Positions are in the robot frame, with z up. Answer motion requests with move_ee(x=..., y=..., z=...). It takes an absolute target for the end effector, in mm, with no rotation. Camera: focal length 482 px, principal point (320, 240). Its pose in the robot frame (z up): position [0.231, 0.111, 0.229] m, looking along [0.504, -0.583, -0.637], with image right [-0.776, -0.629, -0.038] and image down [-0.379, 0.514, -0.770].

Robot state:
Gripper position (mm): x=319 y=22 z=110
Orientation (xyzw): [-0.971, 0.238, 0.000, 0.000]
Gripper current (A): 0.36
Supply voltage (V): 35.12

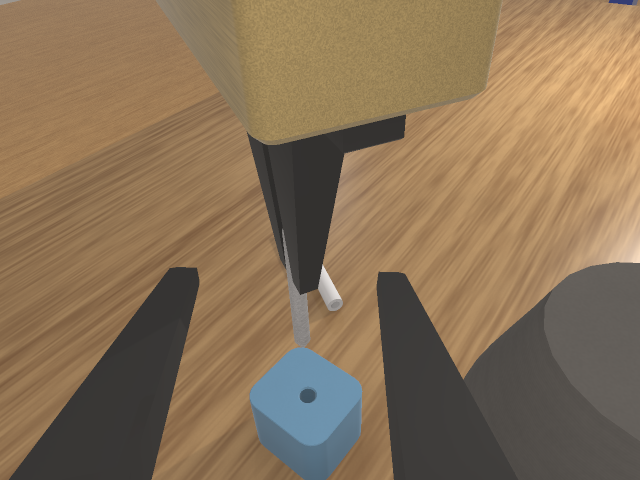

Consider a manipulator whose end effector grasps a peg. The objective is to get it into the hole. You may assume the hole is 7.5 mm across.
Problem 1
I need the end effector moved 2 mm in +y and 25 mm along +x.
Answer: move_ee(x=344, y=24, z=110)

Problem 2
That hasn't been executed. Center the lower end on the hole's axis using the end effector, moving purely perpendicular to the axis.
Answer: move_ee(x=319, y=22, z=110)
